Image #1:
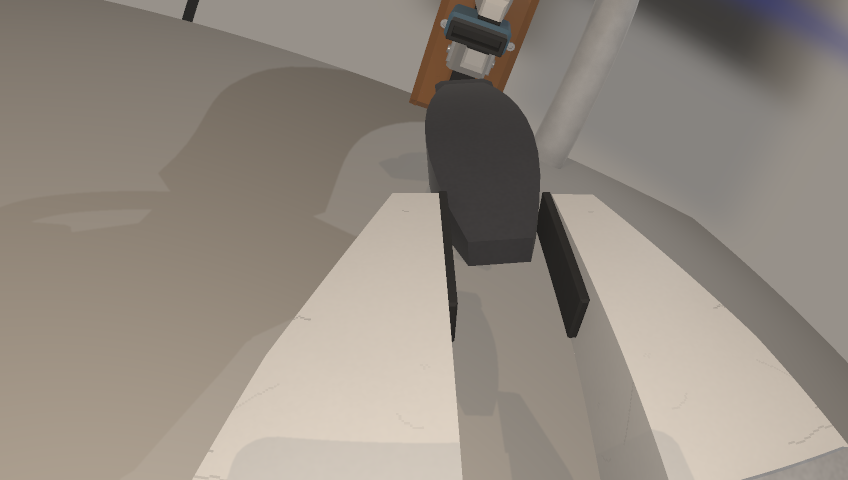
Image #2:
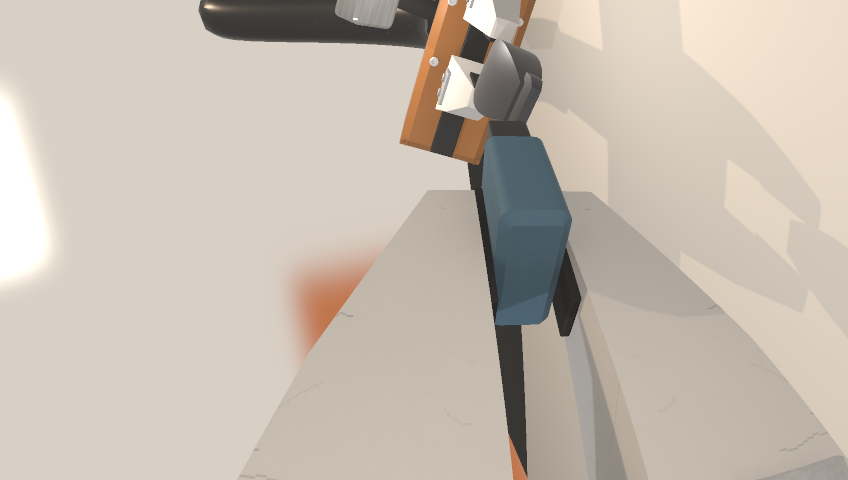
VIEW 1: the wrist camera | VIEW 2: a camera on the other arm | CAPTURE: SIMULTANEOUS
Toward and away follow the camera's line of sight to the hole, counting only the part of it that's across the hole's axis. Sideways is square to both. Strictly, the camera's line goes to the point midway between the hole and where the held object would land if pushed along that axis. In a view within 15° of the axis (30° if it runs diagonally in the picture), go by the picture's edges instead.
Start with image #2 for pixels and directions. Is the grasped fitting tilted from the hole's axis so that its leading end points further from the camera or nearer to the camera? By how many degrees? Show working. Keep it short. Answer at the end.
Leading end at [525, 112]
50 mm back along its center line: [500, 74]
If it were straight, that would be at [499, 49]
The difference has a component of 23.4 px further from the camera
At about 2.77 px/mm, that's 23.4 / 2.77 = 8.4 mm
Its rear end leans asin(8.4 / 50) = 10° that way, so its leading end points nearer to the camera
So: 10° nearer

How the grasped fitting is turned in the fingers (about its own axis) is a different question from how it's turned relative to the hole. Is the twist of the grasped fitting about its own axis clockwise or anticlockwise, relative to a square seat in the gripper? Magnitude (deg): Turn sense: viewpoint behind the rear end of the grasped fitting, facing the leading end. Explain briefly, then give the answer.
Across its leading end, its midline runs from [515, 134] to [536, 89]
Square in the fingers, that would run from [517, 135] to [534, 88]
So it's rolled about 5° anticlockwise
So: 5° anticlockwise

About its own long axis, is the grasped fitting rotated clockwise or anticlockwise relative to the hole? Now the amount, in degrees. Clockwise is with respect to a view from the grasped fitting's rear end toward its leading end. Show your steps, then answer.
Across its leading end, its midline runs from [515, 134] to [536, 89]
Matched to the hole, that would run from [524, 136] to [527, 87]
So it's rolled about 21° anticlockwise
So: 21° anticlockwise
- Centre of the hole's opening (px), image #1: [476, 38]
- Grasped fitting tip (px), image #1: [462, 83]
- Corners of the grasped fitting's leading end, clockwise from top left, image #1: [440, 80], [483, 78], [483, 86], [441, 88]
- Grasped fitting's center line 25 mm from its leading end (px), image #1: [471, 119]
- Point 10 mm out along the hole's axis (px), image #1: [474, 45]
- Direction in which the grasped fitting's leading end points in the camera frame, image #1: [-0.02, -0.64, 0.77]
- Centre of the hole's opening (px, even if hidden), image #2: [502, 166]
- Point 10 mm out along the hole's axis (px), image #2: [496, 141]
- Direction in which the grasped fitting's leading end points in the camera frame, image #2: [-0.03, 0.50, -0.86]
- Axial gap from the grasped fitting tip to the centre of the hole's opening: 25.2 mm
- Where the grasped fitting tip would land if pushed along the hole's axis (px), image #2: [547, 167]
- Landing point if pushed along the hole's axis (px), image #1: [467, 62]

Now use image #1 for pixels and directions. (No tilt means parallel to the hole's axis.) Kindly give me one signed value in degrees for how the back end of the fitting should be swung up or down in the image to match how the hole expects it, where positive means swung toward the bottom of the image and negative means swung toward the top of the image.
-4°

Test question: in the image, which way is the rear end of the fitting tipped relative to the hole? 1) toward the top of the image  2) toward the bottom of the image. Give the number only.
2
